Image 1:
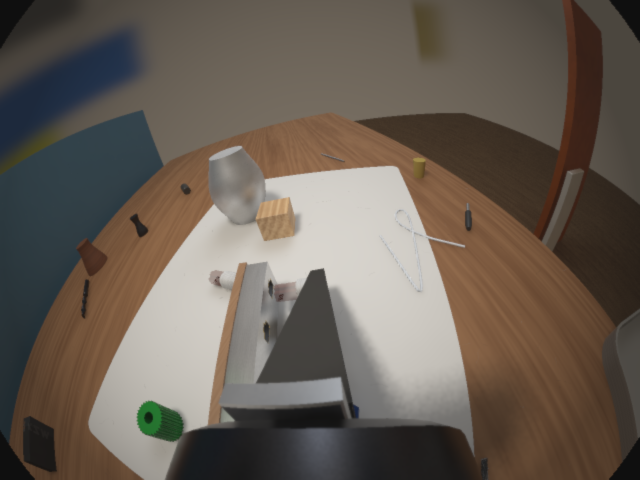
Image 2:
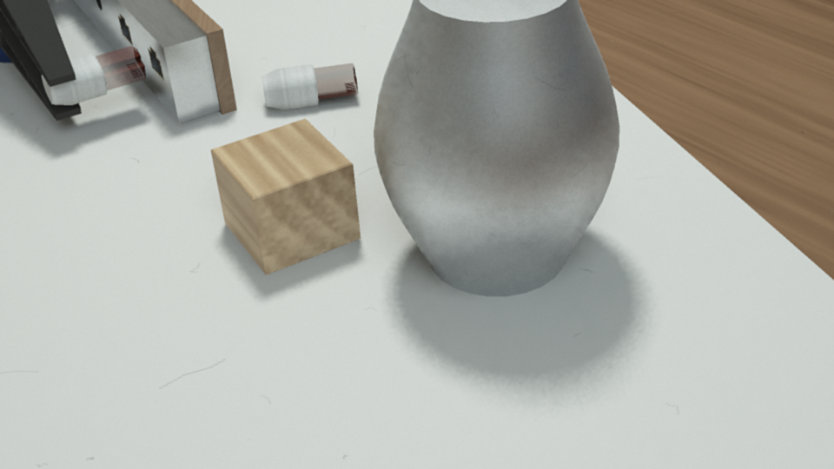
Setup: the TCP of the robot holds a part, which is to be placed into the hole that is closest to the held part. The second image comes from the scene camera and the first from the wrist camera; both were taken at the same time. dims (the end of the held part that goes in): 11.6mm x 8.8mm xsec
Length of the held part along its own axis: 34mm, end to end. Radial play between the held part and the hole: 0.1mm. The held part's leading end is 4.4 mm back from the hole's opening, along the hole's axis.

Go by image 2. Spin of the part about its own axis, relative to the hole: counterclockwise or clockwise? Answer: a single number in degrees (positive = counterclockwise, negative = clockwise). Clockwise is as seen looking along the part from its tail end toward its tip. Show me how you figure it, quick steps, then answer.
Across its tip, its midline runs from (133, 51) to (145, 72)
Matched to the hole, that would run from (134, 56) to (145, 68)
So it's rolled about 19° clockwise
Answer: -19
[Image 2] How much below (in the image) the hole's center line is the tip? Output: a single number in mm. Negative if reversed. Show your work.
Tip at (139, 62), hole at (156, 64)
Gap along the axis ≈ 4.4 mm
Pushed straight in, it lands at (151, 58)
Its miss has a component of 6.6 px up in the image
Scale that way ≈ 2.8 px/mm
Offset = 6.6 / 2.8 = 2.4 mm
Answer: -2.4
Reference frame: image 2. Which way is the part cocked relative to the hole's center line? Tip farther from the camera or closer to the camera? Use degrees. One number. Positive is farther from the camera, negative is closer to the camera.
0
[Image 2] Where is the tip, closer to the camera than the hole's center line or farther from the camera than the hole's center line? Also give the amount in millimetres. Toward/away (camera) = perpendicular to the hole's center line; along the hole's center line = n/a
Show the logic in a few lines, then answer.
Image 2: tip at (139, 62), hole at (156, 64)
Image 1: tip at (276, 293), hole at (271, 288)
Let g be the gap along the axis, d the offset away from image 2's camera, and s the offset downward in image 2
s ≈ -2.4 mm
In image 2 it looks 5.3 mm out along the axis: 0.97 g + 0.22 d = 5.3
In image 1 it looks 3.8 mm across the axis (down is positive): 0.97 d + 0.26 s = 3.8
Solving: g = 4.4 mm, d = 4.6 mm
Answer: Farther, 4.6 mm
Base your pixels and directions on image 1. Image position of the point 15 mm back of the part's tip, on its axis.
(298, 290)
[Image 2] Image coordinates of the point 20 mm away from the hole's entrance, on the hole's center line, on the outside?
(102, 79)
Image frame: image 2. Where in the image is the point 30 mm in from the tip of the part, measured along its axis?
(59, 85)
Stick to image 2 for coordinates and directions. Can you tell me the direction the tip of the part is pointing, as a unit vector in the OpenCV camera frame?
[0.86, -0.34, 0.39]
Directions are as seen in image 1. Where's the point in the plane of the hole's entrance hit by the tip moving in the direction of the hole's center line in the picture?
(270, 294)
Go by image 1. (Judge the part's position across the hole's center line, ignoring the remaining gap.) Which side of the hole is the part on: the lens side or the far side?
the lens side
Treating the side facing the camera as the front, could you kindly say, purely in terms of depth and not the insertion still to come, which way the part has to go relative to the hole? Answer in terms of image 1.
Toward the back
